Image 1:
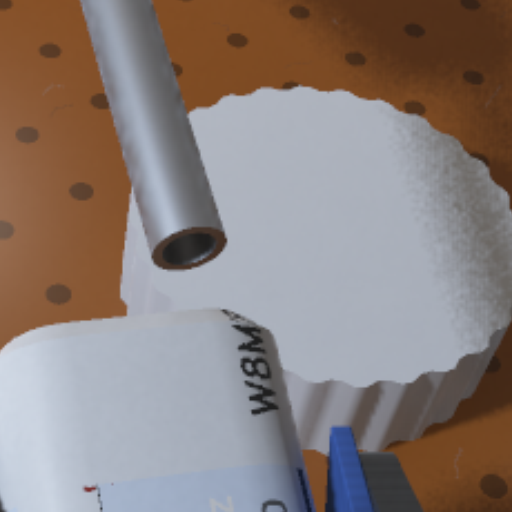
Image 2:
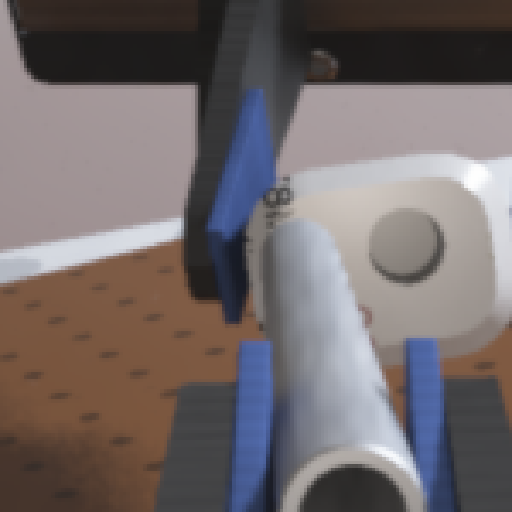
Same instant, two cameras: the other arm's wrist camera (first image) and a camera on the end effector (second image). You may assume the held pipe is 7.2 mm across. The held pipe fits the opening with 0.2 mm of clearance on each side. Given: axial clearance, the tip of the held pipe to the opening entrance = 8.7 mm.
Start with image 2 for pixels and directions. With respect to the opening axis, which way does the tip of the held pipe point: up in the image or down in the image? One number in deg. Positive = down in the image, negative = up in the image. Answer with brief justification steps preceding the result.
Tip at [299, 257]
50 mm back along its center line: [320, 358]
If it were straight, that would be at [279, 292]
The difference has a component of 66.2 px down in the image
At about 14.82 px/mm, that's 66.2 / 14.82 = 4.5 mm
Its tail end leans asin(4.5 / 50) = 5° that way, so its tip points up in the image
Answer: -5

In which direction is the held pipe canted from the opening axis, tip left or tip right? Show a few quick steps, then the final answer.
Tip at [299, 257]
50 mm back along its center line: [320, 358]
If it were straight, that would be at [279, 292]
The difference has a component of 40.7 px right
At about 14.84 px/mm, that's 40.7 / 14.84 = 2.7 mm
Its tail end leans asin(2.7 / 50) = 3° that way, so its tip points left
Answer: Left

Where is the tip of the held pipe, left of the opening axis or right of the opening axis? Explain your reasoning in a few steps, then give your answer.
Tip at [299, 257], opening at [406, 246]
Gap along the axis ≈ 8.7 mm
Pushed straight in, it lands at [301, 253]
Its miss has a component of 105.0 px left
Scale that way ≈ 10.26 px/mm
Offset = 105.0 / 10.26 = 10.2 mm
Answer: Left

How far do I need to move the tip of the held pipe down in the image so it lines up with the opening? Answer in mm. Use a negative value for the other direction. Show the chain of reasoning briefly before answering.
Tip at [299, 257], opening at [406, 246]
Gap along the axis ≈ 8.7 mm
Pushed straight in, it lands at [301, 253]
Its miss has a component of 7.0 px down in the image
Scale that way ≈ 10.24 px/mm
Offset = 7.0 / 10.24 = 0.7 mm
Answer: -0.7

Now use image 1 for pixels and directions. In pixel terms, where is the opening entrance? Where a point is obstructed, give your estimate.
[94, 349]

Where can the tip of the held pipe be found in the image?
[189, 249]

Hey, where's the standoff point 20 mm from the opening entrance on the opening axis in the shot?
[61, 158]

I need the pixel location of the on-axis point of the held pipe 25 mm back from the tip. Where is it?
[129, 47]

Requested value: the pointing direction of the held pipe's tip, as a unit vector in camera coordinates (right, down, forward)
[0.23, 0.85, -0.47]

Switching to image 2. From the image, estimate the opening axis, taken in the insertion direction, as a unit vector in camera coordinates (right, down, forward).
[0.03, -0.02, 1.00]

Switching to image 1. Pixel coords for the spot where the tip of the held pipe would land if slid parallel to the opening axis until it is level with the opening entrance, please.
[207, 333]
